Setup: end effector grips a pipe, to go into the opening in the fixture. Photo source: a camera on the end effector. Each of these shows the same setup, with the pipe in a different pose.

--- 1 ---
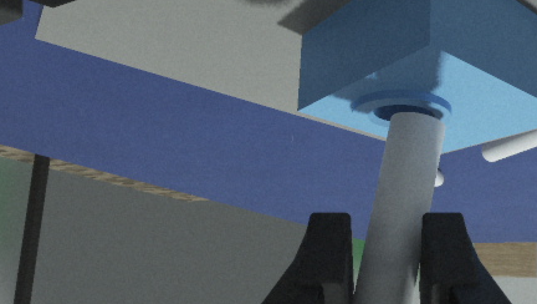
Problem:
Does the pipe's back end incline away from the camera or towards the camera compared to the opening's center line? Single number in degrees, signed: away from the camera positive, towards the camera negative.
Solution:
-1
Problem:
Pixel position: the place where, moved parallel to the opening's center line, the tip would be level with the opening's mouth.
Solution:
[418, 116]
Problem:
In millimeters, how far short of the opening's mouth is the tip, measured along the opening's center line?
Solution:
1.9 mm

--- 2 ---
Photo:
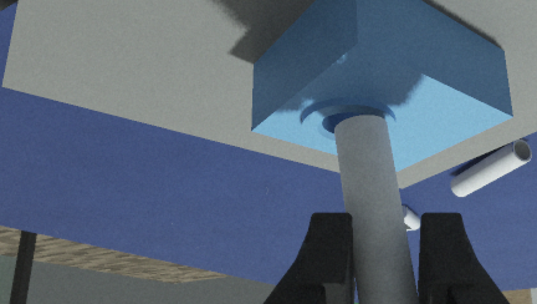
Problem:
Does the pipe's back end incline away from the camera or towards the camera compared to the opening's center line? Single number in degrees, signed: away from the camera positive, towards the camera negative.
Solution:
0
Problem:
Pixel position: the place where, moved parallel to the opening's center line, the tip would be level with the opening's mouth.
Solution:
[360, 120]
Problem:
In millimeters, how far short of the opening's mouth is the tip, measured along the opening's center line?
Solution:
2.6 mm

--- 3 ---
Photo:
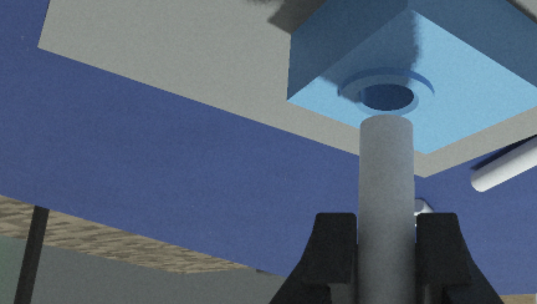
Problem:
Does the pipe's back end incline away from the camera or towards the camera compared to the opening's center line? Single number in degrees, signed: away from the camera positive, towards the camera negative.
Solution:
0
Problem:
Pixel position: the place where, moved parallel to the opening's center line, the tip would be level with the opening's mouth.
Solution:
[386, 101]
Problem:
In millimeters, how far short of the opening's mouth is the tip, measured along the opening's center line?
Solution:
8.2 mm

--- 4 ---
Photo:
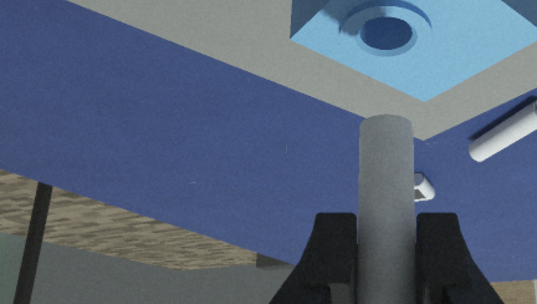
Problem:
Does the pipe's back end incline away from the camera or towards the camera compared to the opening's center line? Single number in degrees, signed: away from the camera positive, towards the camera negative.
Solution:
0
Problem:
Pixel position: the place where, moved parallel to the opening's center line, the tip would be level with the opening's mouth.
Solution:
[386, 38]
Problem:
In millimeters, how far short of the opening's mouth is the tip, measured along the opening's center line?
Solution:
29.5 mm

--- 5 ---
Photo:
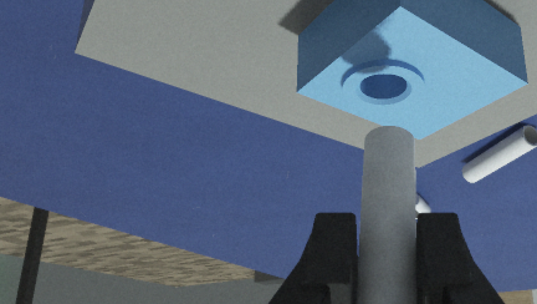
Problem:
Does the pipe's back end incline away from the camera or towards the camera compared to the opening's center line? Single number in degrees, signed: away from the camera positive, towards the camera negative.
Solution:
-13
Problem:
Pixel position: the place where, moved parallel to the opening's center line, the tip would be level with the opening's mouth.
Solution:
[387, 73]
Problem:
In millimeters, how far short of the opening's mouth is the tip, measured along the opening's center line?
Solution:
24.0 mm

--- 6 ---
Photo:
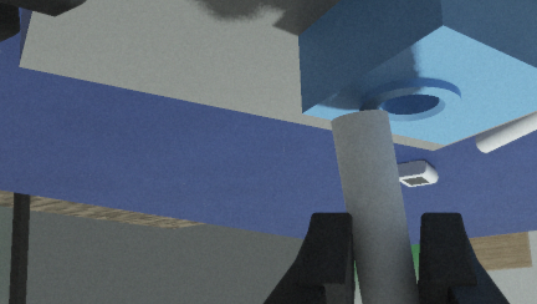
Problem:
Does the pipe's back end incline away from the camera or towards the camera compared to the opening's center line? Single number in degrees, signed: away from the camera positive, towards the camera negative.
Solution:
9
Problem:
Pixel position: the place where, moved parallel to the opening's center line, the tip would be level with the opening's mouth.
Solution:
[358, 108]
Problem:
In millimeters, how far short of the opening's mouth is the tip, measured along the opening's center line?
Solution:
2.6 mm

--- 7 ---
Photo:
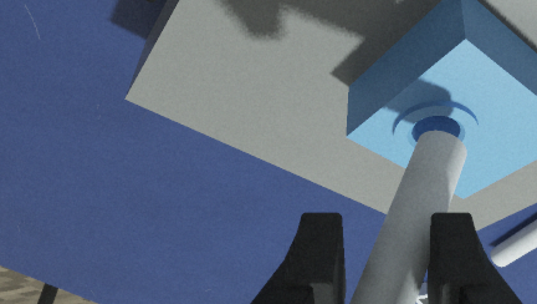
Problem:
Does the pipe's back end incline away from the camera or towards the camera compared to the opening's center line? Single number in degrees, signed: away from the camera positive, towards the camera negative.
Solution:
-3
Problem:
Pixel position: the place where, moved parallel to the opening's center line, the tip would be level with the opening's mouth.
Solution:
[439, 118]
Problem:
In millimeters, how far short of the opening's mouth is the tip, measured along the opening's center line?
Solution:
11.9 mm

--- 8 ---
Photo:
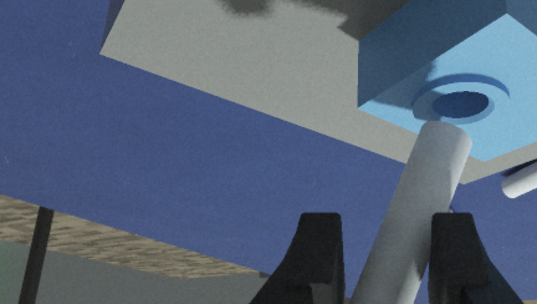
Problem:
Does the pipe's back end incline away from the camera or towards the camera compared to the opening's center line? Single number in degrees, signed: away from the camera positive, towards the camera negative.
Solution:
-4
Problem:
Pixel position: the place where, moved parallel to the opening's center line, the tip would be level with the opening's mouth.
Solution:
[445, 112]
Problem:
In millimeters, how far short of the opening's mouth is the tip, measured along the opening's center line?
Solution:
7.5 mm
